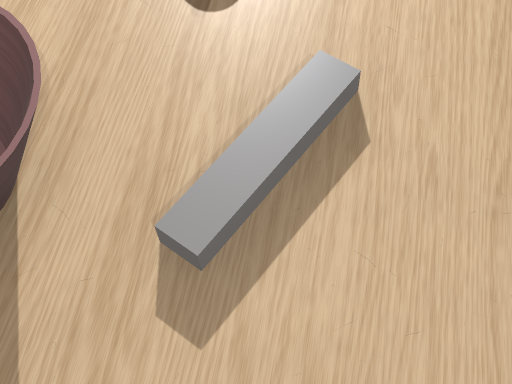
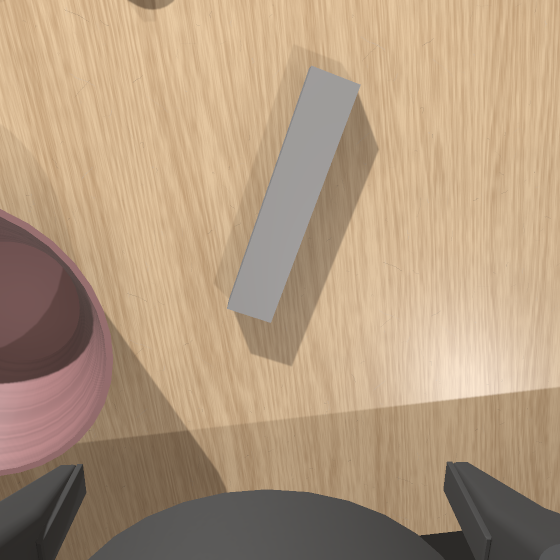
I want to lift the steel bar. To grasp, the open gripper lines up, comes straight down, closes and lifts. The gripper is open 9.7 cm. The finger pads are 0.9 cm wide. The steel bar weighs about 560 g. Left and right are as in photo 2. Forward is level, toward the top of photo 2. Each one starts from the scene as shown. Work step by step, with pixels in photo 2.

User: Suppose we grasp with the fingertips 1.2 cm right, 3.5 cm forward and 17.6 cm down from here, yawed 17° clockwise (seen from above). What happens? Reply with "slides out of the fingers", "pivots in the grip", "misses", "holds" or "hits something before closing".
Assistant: Open fingertips: (203, 193) and (366, 244)
Their height above the table: 2.4 cm
Way in: clear.
Between the pads: nothing. They close 0.6 cm short of it.
Answer: misses

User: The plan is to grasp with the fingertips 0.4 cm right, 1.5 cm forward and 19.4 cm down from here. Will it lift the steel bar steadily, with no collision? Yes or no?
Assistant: Open fingertips: (193, 245) and (352, 245)
Their height above the table: 0.5 cm
Way in: clear.
The fingers overlap it by 1.2 cm from their tips.
Width at the pads: 3.2 cm
Once gripped, the pads press on it about 20° from head-on.
Weight: about 560 g
Center of mass: (289, 201), 2.9 cm horizontally from the middle of where it's gripped
That's more twist than the pads can resist.
Answer: No

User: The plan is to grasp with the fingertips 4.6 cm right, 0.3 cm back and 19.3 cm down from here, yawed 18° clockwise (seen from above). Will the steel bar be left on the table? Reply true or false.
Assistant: Open fingertips: (266, 251) and (413, 296)
Their height above the table: 0.6 cm
Way in: a finger hits the steel bar at (267, 248).
Answer: true
